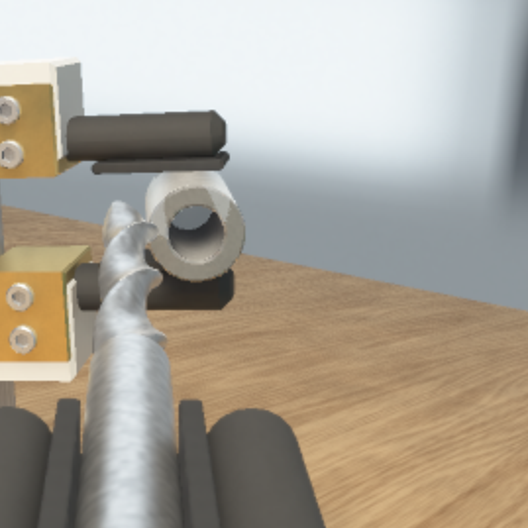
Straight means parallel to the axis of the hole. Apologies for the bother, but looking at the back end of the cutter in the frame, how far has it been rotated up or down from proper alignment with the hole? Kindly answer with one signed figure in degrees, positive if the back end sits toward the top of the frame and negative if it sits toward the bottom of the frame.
-4.3°
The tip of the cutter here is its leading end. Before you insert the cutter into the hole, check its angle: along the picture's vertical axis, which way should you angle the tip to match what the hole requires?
Down
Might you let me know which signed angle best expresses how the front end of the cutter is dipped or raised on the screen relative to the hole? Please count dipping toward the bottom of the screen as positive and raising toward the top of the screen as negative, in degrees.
-4.3°
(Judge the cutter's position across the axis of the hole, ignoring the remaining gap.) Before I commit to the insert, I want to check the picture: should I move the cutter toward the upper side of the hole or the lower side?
Move it toward the lower side in the picture.
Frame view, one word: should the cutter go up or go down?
down
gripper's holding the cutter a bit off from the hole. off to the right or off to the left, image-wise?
to the left
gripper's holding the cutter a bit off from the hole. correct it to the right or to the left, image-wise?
to the right
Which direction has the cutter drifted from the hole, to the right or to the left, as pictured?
It has drifted to the left.
